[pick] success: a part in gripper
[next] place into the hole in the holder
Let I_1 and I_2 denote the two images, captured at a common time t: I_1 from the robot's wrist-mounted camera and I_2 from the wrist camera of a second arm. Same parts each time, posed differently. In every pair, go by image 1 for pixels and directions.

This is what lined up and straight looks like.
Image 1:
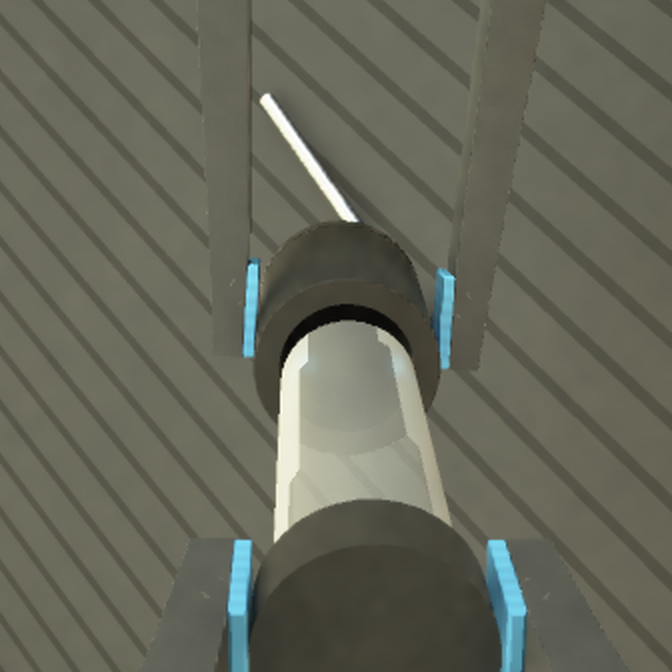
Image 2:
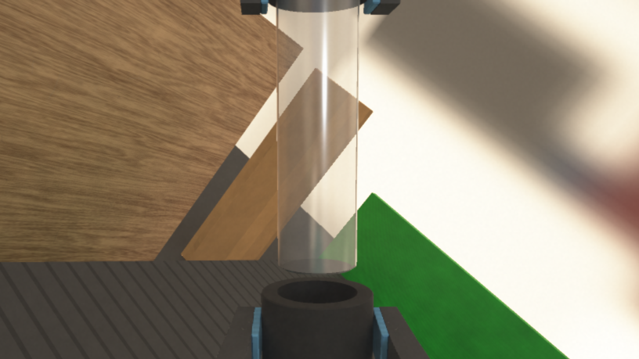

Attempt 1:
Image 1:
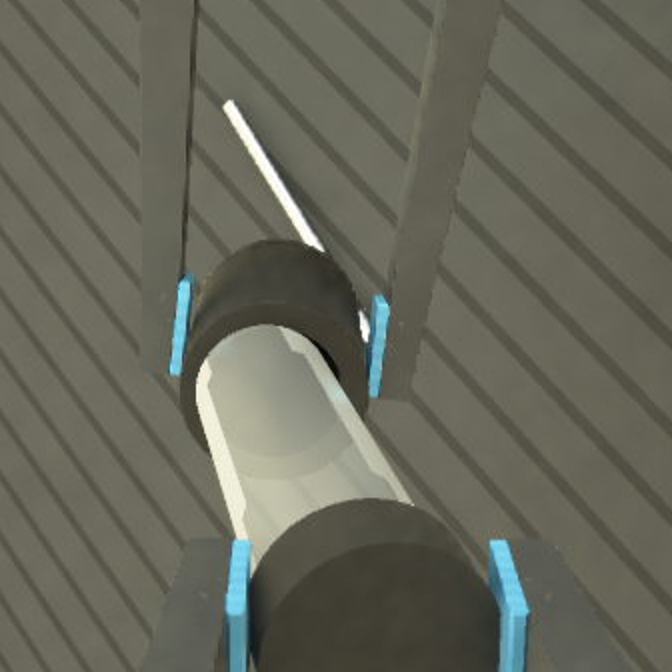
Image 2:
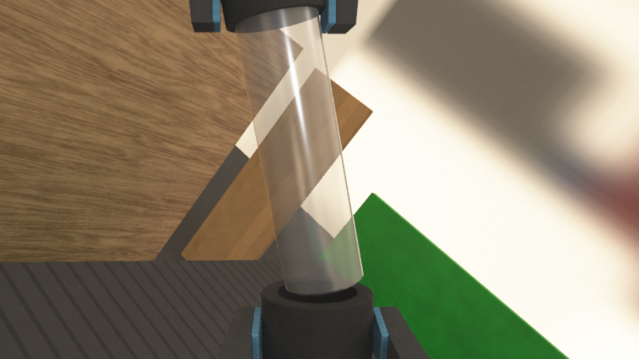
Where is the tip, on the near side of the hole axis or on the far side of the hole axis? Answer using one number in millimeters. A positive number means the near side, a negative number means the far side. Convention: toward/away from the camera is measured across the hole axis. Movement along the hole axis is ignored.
2.2
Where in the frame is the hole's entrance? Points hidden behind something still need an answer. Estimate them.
(273, 393)
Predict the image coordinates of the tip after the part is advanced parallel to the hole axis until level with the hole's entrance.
(262, 381)

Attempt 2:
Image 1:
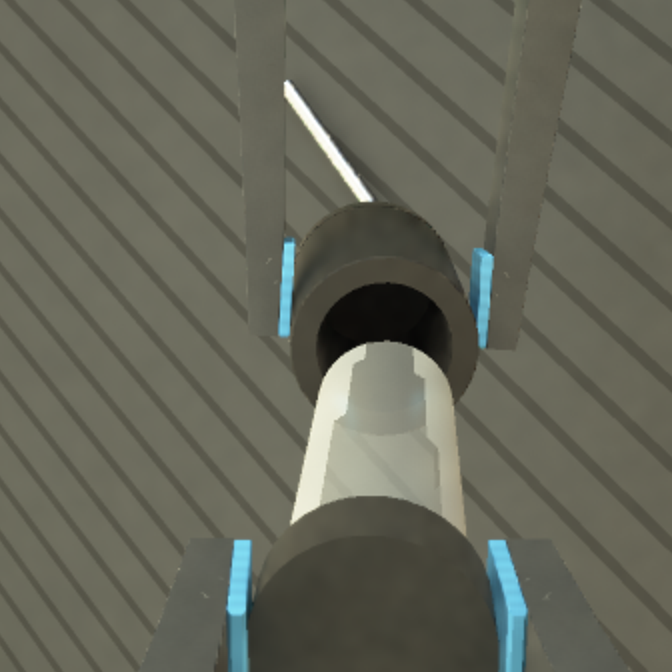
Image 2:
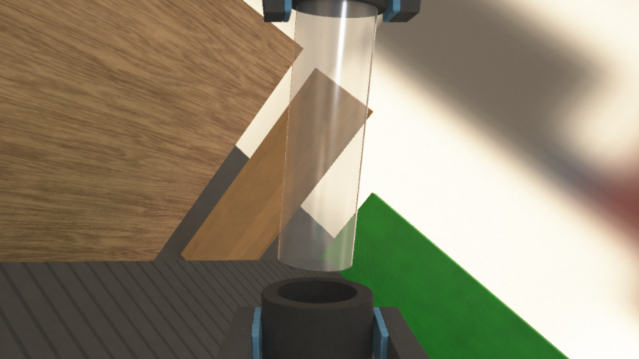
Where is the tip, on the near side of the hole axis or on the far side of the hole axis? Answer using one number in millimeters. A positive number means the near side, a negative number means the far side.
-9.1
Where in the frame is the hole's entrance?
(384, 348)
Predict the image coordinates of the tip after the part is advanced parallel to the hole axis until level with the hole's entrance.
(383, 390)

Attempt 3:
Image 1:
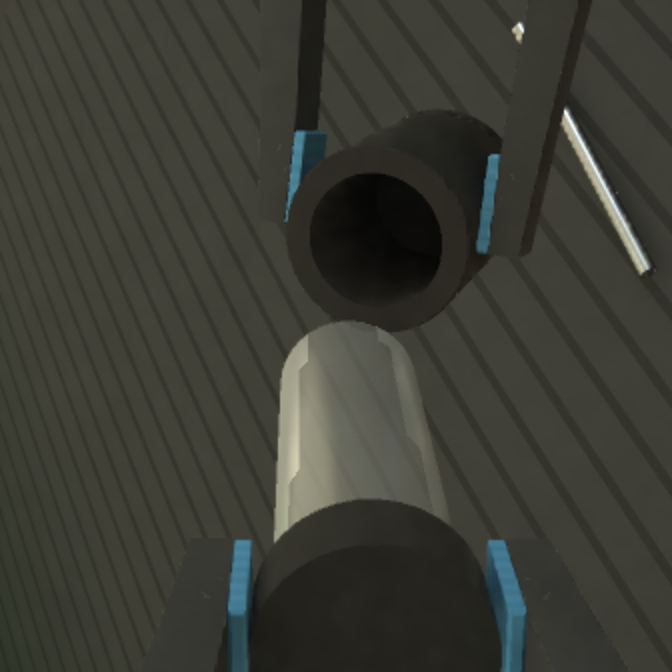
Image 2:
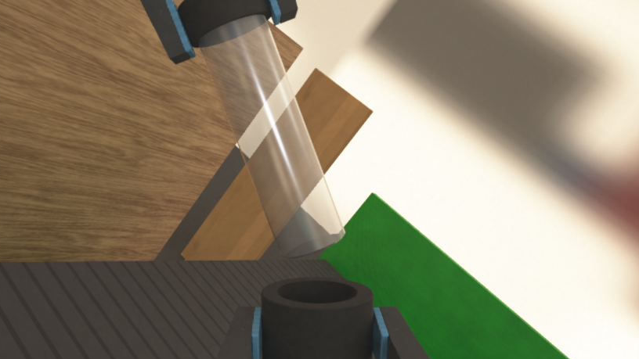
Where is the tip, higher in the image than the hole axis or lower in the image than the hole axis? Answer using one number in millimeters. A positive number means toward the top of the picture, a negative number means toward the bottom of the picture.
-27.1
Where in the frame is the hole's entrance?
(374, 241)
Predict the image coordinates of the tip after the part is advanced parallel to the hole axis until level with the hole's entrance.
(364, 367)

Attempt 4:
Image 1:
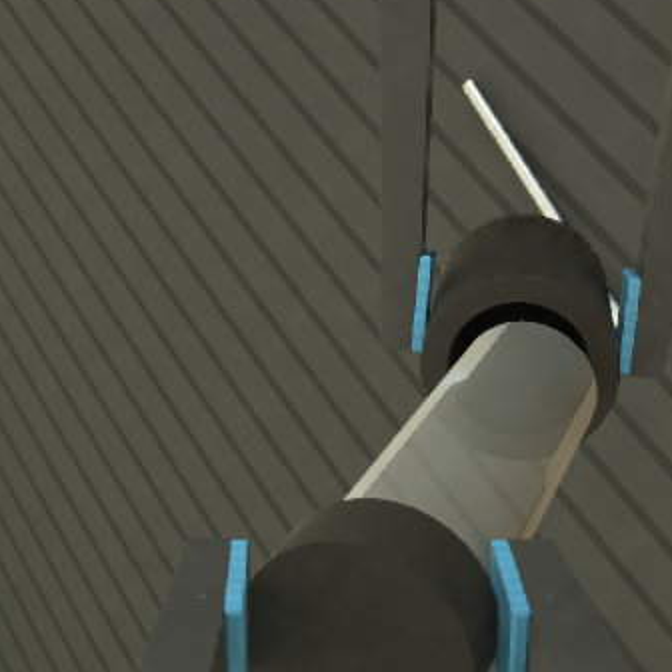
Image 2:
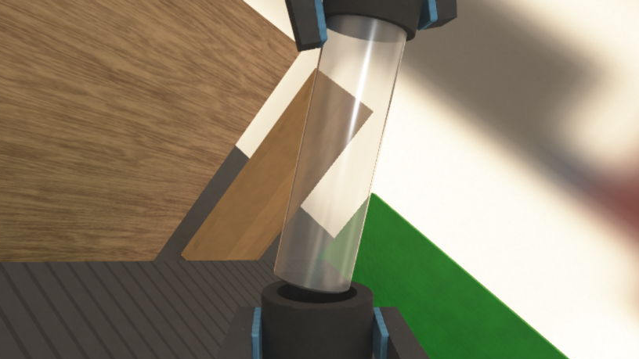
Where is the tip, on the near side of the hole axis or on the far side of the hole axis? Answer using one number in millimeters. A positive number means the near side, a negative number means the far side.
-2.2
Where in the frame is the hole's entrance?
(518, 370)
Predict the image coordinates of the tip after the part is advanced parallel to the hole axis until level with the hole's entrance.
(528, 381)
